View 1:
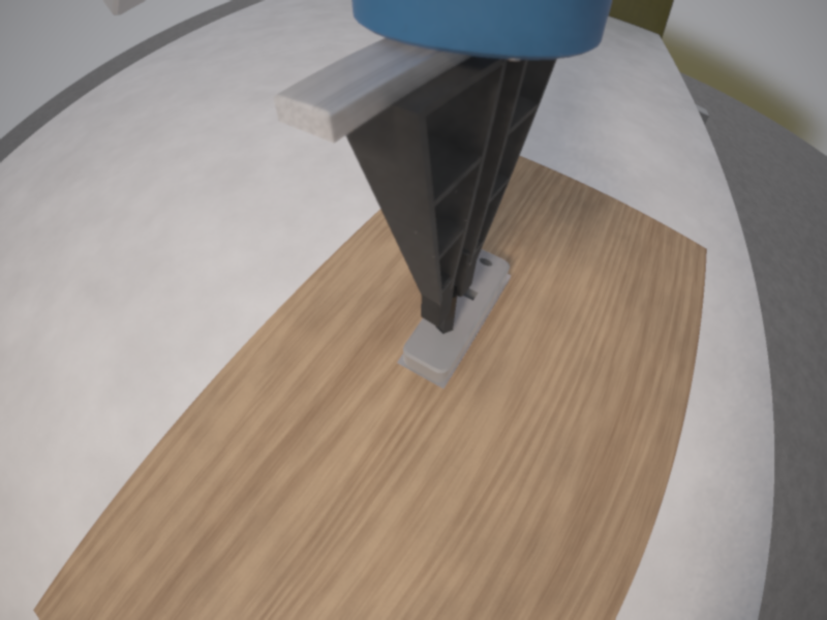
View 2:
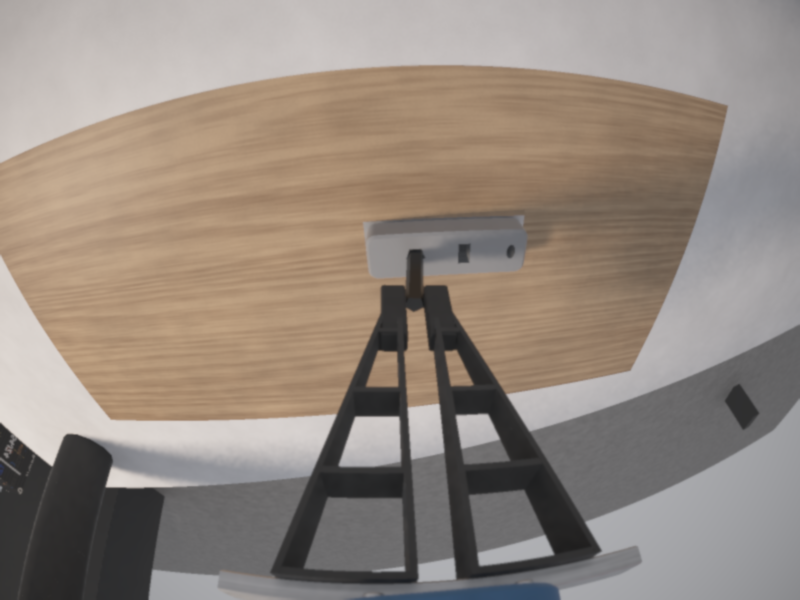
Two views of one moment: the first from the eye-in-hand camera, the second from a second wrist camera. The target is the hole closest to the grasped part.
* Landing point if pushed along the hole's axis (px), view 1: (445, 326)
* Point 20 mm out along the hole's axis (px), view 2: (418, 278)
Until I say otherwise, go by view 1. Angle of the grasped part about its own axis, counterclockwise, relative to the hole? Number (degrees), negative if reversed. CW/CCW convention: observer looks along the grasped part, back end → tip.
-4.5
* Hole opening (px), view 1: (444, 325)
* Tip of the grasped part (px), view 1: (445, 325)
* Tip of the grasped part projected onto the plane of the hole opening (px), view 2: (415, 257)
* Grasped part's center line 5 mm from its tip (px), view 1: (446, 321)
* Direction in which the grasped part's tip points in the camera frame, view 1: [0.03, 0.46, 0.89]
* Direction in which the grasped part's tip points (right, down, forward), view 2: [0.04, -0.64, 0.76]
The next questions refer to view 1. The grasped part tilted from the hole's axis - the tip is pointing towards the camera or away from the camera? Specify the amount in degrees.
4.3 deg away
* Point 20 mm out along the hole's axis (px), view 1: (447, 305)
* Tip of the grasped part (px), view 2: (415, 258)
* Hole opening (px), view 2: (415, 256)
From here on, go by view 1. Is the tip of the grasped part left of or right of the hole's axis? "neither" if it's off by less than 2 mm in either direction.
neither
